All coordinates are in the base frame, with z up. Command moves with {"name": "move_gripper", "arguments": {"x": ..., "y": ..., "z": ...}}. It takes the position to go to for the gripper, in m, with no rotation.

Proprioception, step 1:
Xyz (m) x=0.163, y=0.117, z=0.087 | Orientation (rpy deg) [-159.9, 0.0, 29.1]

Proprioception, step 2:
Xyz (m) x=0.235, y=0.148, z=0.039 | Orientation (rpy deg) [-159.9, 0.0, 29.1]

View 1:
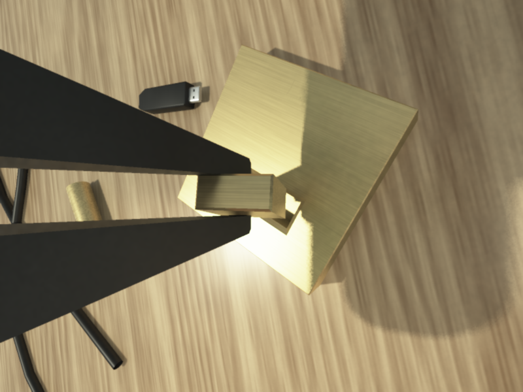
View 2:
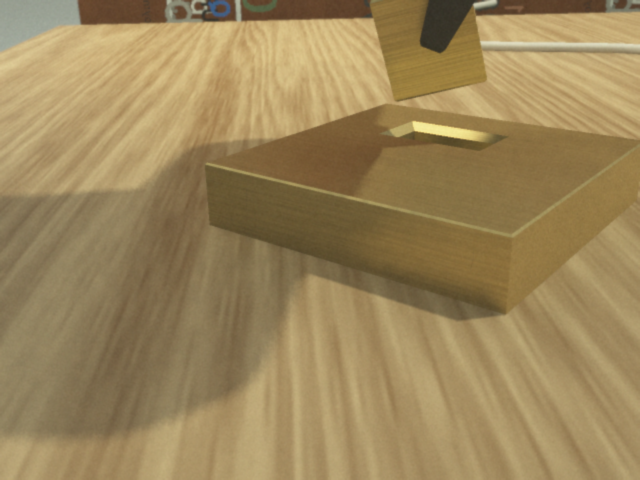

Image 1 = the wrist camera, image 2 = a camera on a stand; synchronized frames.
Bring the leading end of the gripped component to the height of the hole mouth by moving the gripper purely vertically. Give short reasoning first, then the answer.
Now at x=0.235, y=0.148, z=0.039
Move by x=0.000, y=0.000, z=-0.013
x: 0.235 + 0.000 = 0.235
y: 0.148 + 0.000 = 0.148
z: 0.039 - 0.013 = 0.026
Answer: {"name": "move_gripper", "arguments": {"x": 0.235, "y": 0.148, "z": 0.026}}
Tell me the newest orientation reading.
[-159.9, 0.0, 29.1]
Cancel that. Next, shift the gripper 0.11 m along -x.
{"name": "move_gripper", "arguments": {"x": 0.125, "y": 0.148, "z": 0.039}}
